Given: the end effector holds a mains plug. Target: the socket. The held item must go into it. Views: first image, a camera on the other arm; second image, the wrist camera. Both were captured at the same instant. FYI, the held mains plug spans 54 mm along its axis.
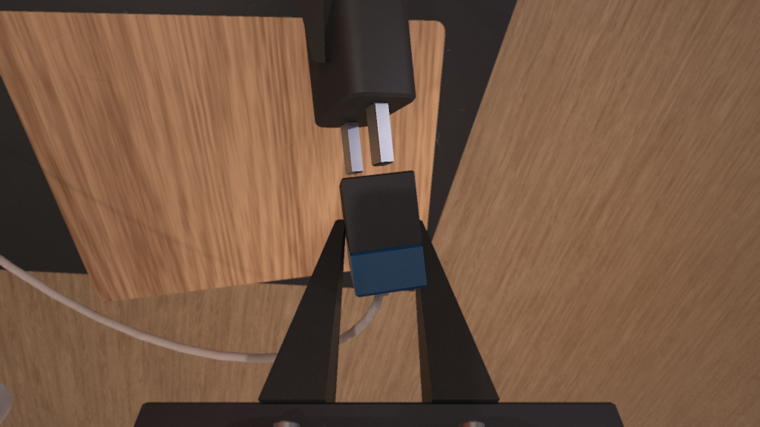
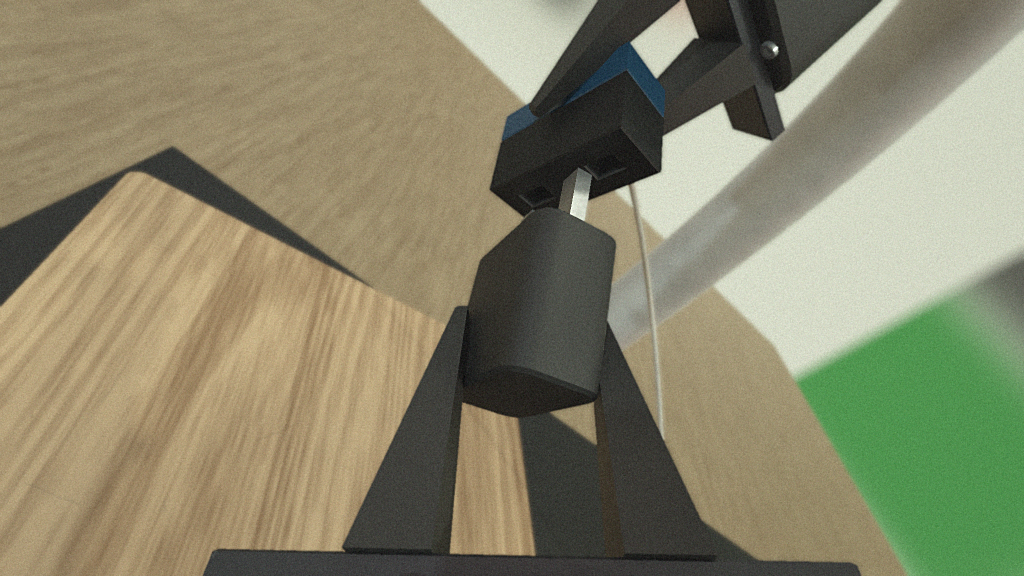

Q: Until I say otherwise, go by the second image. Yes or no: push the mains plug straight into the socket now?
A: No. Turn the mains plug 18.8° clockwise, as seen from its rear end. Shift the mains plug 3 mm to the right and 3 mm nearer to the camera. Then slide it straight in.
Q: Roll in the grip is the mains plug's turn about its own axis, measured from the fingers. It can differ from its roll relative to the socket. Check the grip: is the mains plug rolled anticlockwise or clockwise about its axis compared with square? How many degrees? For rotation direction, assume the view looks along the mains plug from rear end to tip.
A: 29.7° clockwise
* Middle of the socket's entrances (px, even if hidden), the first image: (369, 178)
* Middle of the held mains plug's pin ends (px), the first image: (367, 169)
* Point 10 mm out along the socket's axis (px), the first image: (365, 145)
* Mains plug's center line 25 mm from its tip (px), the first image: (358, 89)
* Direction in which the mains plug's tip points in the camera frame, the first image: [0.10, 0.99, 0.04]
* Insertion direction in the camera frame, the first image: [0.12, 0.99, 0.06]
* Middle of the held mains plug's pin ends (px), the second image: (553, 197)
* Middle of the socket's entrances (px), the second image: (569, 182)
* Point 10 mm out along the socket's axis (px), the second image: (564, 214)
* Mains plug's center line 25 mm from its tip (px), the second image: (537, 280)
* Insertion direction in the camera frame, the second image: [0.17, -0.88, 0.45]
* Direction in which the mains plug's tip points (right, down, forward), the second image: [0.20, -0.87, 0.44]
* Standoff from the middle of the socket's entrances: 3 mm
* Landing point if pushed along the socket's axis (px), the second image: (555, 188)
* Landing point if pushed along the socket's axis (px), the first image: (368, 179)
